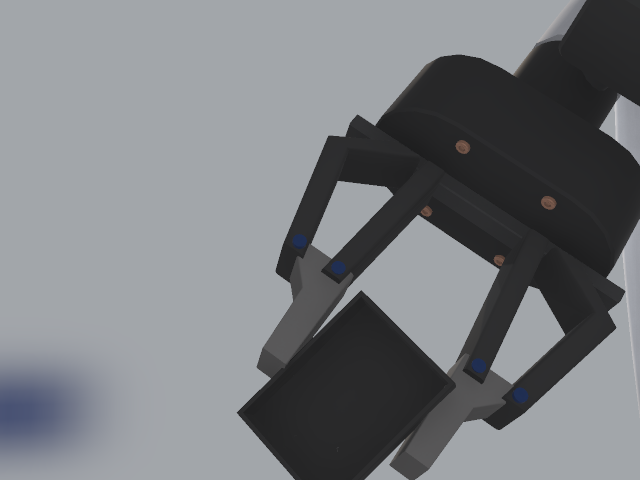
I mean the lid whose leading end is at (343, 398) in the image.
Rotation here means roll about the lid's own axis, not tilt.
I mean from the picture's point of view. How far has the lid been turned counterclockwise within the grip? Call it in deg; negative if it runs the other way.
-11
